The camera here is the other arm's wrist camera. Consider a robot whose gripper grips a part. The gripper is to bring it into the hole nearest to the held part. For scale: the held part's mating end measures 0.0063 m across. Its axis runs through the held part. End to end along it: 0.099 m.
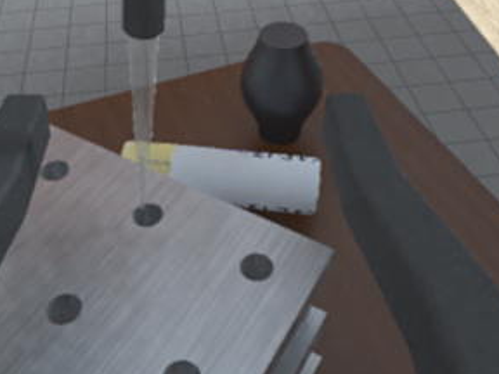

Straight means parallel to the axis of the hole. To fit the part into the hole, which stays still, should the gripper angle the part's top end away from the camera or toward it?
Angle the top end 9.3 degrees toward the camera.
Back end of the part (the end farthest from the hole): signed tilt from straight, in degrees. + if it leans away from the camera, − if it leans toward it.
9.3°
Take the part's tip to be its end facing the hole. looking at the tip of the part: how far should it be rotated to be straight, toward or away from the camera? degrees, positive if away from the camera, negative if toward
+9.3°
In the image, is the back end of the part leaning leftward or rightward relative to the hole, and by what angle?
Rightward, 6.5°
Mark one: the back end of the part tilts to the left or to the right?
right
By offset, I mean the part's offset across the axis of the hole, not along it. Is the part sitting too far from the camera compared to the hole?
No
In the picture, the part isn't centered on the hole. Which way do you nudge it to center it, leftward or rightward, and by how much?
Rightward, 1.0 mm
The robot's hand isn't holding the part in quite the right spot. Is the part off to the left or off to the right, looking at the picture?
It's off to the left.
